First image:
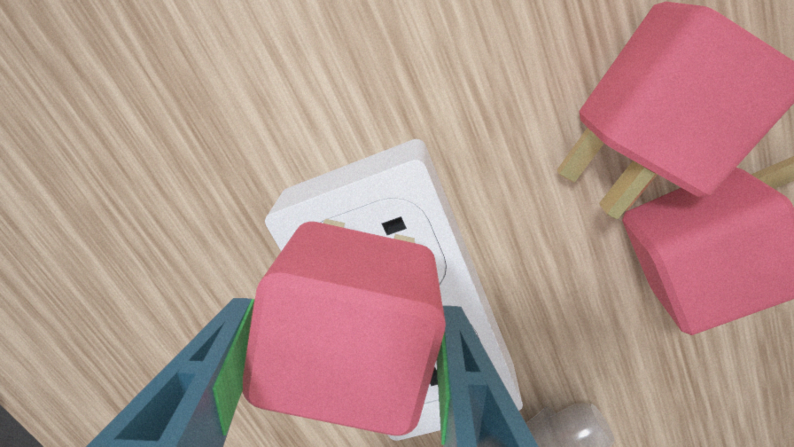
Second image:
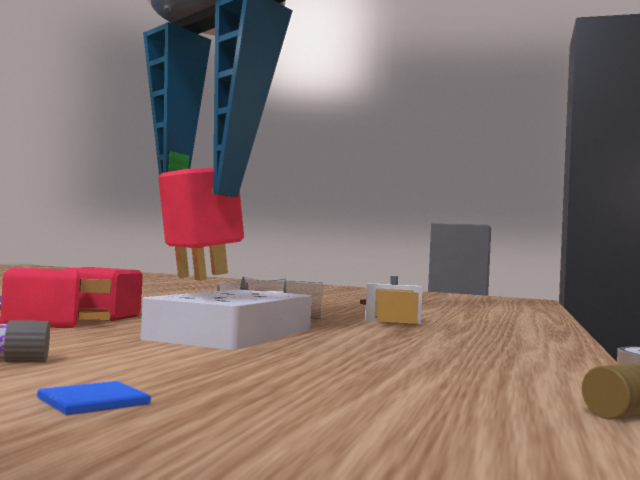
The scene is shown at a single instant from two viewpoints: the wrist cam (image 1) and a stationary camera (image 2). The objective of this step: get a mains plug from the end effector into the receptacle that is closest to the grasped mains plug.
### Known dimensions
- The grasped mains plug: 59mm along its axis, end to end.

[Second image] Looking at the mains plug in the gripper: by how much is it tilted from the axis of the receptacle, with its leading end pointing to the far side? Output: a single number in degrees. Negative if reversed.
4.8
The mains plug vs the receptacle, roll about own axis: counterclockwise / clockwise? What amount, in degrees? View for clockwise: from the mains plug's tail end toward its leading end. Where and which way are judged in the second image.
clockwise, 34.7°
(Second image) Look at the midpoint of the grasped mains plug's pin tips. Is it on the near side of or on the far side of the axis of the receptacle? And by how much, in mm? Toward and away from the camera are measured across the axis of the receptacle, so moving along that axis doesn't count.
near side, 6.2 mm
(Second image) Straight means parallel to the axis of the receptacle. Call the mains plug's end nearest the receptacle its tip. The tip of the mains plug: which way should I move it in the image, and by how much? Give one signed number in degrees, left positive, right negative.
8.8°
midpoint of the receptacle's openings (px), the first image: (375, 259)
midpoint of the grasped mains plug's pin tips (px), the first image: (362, 261)
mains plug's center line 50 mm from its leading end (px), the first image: (344, 342)
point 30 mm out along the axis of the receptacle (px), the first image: (366, 311)
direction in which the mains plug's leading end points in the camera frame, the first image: [0.03, -0.29, 0.96]
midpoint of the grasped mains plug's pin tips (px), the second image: (207, 276)
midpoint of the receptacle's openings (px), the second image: (212, 298)
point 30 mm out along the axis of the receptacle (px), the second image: (215, 245)
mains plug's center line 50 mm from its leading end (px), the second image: (198, 185)
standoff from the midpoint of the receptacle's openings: 12.6 mm
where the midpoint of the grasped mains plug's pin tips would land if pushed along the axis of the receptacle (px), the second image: (206, 299)
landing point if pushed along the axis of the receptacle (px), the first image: (367, 242)
